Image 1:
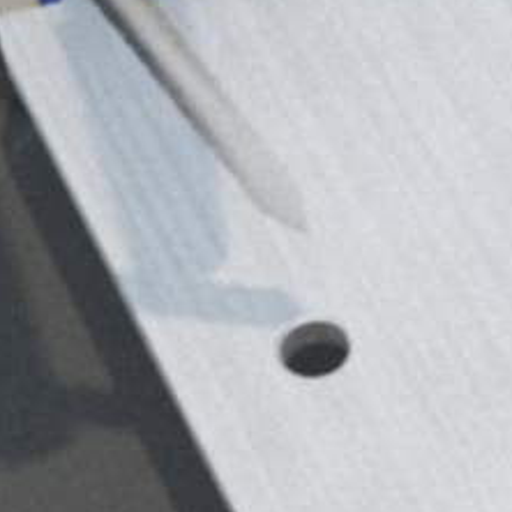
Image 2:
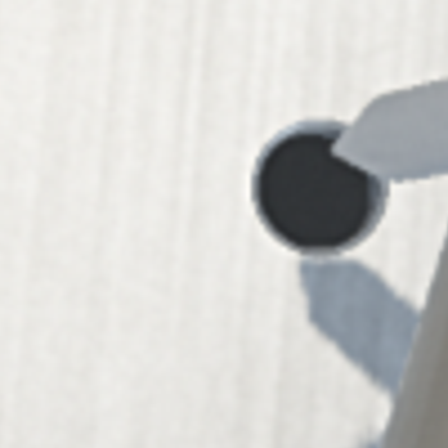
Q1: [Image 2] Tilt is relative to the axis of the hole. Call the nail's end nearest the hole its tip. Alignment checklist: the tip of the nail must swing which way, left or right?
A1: right
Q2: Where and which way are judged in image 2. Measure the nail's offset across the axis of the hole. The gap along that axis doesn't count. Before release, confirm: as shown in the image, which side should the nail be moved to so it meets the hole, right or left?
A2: Right
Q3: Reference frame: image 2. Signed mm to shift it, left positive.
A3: -1 mm
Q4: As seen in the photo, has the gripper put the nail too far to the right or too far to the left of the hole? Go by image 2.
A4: It has put it too far to the left.
